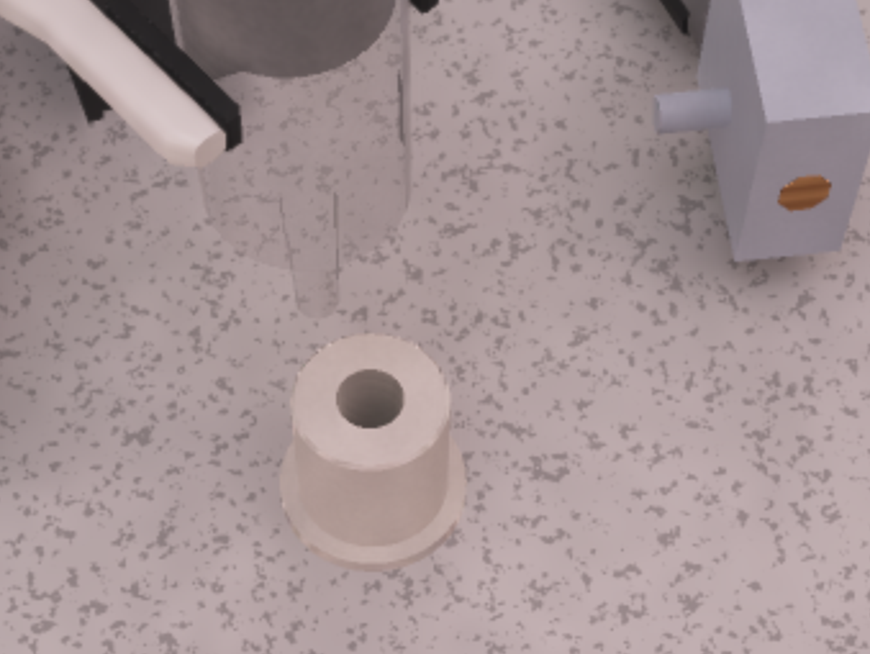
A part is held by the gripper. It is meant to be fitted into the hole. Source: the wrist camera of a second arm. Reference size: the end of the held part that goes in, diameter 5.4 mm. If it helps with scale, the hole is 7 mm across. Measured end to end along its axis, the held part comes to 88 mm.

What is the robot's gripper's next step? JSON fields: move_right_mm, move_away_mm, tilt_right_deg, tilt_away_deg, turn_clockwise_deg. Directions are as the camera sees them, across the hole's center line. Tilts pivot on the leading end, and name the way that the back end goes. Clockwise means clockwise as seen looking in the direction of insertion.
{"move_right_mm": 4.7, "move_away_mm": -5.5, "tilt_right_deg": 1, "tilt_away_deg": 0, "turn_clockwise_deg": 0}
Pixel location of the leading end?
(317, 300)
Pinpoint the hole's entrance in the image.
(370, 398)
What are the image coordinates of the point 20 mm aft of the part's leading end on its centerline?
(305, 166)
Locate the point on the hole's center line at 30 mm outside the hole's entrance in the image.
(363, 208)
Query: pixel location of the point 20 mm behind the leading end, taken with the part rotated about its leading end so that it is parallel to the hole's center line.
(308, 165)
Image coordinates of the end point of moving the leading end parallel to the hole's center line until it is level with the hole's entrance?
(321, 355)
